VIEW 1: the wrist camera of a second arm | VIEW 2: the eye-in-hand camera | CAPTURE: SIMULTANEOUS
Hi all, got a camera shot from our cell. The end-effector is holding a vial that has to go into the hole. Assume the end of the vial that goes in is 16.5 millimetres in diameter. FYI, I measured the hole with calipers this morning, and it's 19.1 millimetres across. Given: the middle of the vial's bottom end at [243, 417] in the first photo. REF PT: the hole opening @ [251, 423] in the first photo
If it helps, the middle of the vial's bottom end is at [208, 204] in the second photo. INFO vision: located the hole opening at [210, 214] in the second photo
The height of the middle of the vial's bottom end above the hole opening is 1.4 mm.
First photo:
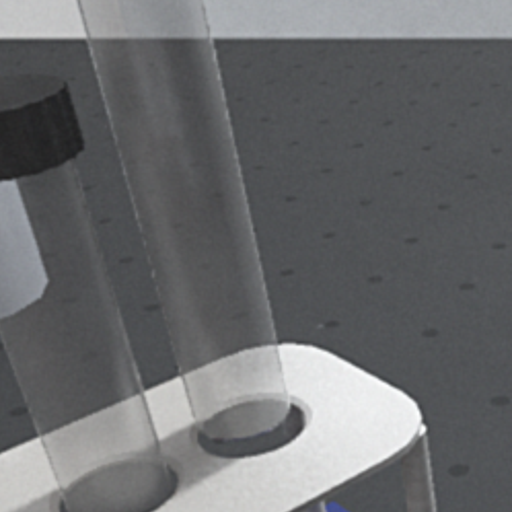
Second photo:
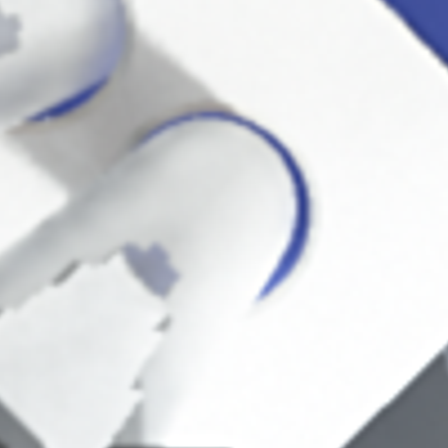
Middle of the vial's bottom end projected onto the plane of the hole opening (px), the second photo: [210, 202]
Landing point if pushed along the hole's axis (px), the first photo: [245, 424]
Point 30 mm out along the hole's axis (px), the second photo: [152, 279]
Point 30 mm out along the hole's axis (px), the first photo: [212, 263]
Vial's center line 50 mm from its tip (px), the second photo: [97, 327]
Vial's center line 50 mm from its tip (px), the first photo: [172, 127]

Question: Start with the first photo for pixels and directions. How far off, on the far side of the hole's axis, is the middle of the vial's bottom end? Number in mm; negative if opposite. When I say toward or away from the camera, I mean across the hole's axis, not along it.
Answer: 0
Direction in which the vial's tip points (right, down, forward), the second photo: [0.01, 0.01, 1.00]
